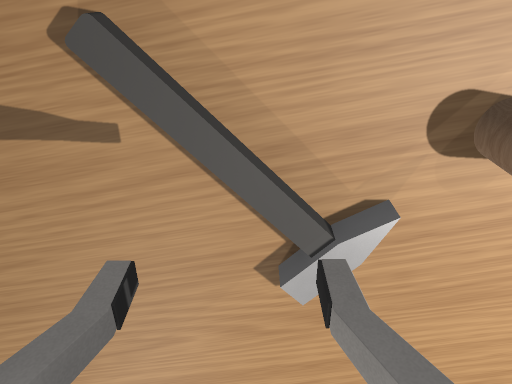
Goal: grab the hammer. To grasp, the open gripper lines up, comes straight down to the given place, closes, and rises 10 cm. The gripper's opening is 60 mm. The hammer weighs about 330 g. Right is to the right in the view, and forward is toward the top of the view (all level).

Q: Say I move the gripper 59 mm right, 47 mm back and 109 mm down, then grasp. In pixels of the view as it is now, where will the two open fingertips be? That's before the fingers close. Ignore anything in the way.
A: (285, 219) and (378, 218)

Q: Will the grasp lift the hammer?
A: No.
